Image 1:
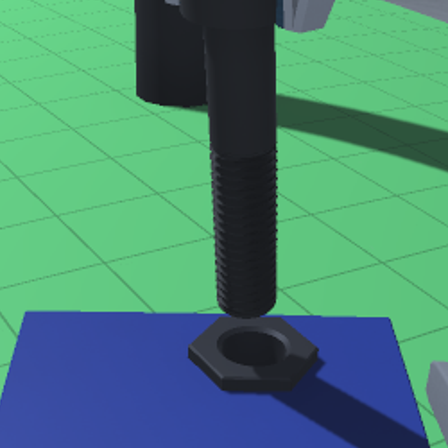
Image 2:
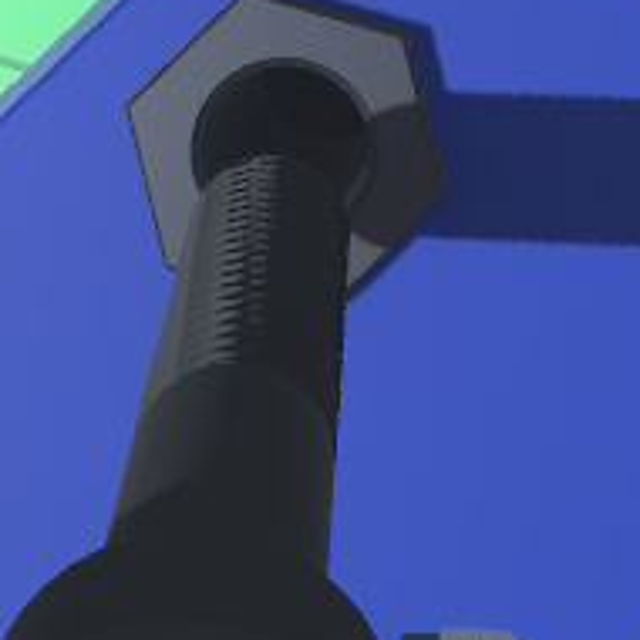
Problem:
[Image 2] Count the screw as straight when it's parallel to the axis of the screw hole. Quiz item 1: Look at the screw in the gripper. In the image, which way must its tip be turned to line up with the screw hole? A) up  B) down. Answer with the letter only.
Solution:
B
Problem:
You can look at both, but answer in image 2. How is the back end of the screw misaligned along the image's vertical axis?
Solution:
Tilted down
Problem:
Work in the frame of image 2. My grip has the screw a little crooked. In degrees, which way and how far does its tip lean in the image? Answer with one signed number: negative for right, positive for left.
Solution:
3°
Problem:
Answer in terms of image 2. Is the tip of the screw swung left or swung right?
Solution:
It's swung left.
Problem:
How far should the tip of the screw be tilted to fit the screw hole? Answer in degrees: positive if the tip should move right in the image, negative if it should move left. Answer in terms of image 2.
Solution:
+3°
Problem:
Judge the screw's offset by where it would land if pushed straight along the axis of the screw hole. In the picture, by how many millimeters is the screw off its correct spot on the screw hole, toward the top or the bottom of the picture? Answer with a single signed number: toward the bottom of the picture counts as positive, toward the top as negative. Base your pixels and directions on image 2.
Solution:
+3.4 mm
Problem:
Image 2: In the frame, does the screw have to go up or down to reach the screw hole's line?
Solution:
It has to go up in the frame.
